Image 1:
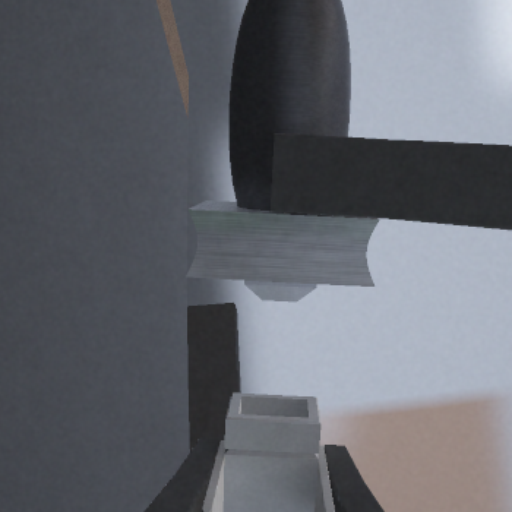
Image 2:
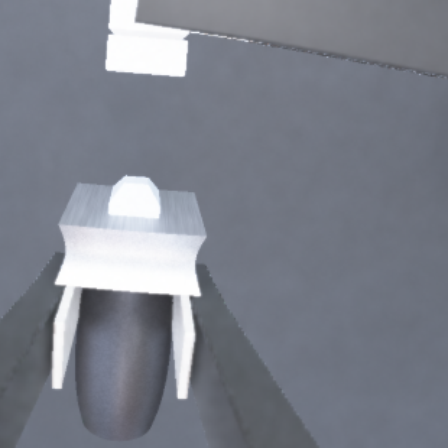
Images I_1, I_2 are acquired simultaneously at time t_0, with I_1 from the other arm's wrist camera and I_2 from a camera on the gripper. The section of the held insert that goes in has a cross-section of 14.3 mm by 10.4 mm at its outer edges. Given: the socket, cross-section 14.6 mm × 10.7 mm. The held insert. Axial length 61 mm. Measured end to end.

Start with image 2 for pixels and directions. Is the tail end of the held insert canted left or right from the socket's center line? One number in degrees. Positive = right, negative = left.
0
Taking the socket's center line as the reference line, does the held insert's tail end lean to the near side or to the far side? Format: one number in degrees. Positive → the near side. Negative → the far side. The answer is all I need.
0
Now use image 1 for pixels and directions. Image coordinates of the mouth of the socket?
(274, 406)
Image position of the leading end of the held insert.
(279, 298)
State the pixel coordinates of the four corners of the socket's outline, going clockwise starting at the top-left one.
(241, 396), (307, 399), (308, 417), (238, 414)
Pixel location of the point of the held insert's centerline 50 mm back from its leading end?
(292, 53)
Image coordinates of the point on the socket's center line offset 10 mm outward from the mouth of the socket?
(276, 362)
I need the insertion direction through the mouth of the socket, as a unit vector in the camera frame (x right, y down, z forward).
[-0.05, 0.99, 0.11]
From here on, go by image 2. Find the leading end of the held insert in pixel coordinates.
(136, 180)
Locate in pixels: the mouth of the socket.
(145, 70)
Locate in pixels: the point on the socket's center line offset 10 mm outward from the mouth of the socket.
(141, 117)
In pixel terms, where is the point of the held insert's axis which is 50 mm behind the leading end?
(120, 381)
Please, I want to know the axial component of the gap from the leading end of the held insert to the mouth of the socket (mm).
23.7 mm
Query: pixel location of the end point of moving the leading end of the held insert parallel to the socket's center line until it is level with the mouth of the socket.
(145, 70)
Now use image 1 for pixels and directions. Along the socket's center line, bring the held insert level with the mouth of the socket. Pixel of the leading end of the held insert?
(274, 406)
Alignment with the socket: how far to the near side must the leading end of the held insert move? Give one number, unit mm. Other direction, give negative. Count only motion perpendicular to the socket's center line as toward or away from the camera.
0.0
